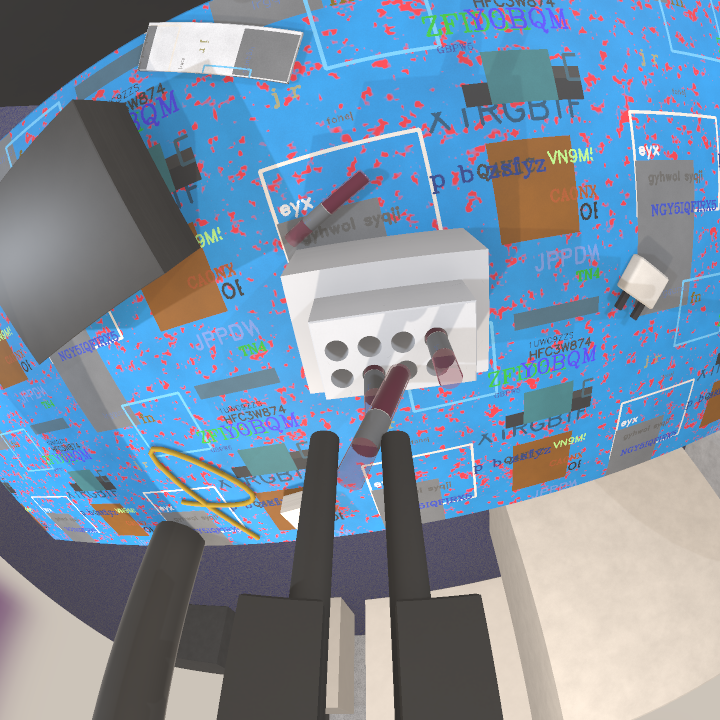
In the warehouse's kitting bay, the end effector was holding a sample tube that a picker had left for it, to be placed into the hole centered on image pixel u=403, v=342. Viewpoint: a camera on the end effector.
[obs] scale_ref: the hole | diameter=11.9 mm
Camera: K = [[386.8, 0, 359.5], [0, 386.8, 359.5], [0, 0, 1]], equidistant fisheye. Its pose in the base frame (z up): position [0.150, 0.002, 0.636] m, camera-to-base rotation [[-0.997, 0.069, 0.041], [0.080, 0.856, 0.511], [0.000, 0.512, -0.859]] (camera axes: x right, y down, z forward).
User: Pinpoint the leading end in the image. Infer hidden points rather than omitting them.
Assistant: (400, 372)
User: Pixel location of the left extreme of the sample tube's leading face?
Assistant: (390, 371)
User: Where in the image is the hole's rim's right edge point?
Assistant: (414, 340)
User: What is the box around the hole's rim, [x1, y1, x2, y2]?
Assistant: [391, 331, 415, 352]
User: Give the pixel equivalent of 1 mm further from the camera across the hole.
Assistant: 1.8
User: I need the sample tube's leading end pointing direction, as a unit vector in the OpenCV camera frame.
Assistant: [0.35, -0.55, 0.76]
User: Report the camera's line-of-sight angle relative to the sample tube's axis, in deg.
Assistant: 39
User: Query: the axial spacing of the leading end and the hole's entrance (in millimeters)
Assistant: 16.5
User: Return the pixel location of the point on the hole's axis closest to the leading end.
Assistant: (406, 359)
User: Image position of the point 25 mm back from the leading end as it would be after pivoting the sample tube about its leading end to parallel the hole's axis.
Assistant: (405, 405)
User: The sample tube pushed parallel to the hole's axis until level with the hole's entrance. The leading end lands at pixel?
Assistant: (397, 354)
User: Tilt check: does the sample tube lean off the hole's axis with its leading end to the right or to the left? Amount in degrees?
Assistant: 21° right
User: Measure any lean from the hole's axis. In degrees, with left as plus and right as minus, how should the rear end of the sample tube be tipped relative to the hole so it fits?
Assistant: -21°
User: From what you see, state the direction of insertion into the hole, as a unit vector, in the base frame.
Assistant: [0.00, 0.00, -1.00]
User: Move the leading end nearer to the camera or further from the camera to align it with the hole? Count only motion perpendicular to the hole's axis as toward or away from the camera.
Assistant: nearer
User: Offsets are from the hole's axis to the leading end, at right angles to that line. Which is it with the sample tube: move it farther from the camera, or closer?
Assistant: Move it closer to the camera, 6.1 mm.
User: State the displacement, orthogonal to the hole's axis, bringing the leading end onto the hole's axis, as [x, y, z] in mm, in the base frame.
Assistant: [-3.0, -6.6, 0.0]
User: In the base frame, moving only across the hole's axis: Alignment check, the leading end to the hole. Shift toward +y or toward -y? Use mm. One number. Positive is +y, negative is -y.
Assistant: -6.6
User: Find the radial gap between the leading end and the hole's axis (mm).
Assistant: 7.2
